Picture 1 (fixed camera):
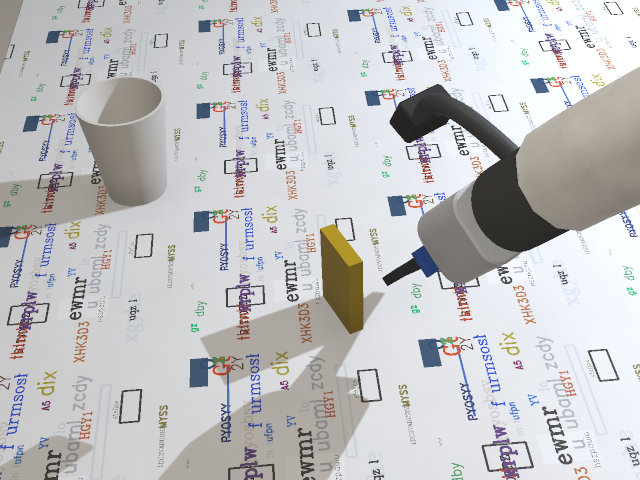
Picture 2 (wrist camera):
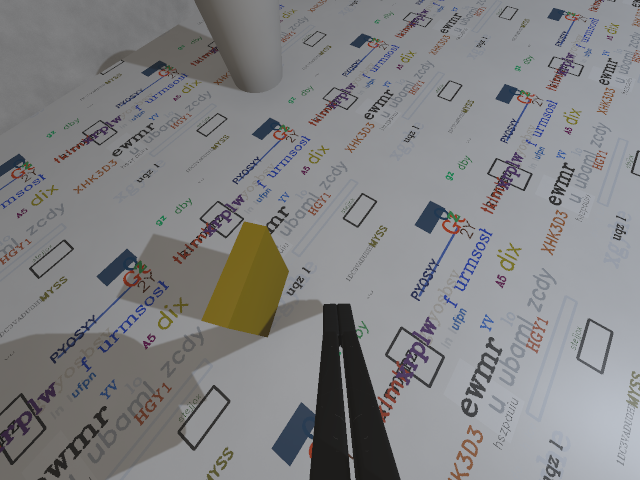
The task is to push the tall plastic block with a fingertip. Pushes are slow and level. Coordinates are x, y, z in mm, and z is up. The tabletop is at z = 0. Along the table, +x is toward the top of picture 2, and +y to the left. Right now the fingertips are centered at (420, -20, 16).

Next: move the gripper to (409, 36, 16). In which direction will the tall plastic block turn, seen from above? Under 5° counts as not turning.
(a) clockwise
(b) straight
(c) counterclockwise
a

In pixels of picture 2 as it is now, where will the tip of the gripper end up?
(253, 325)

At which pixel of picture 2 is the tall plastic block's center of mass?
(257, 288)
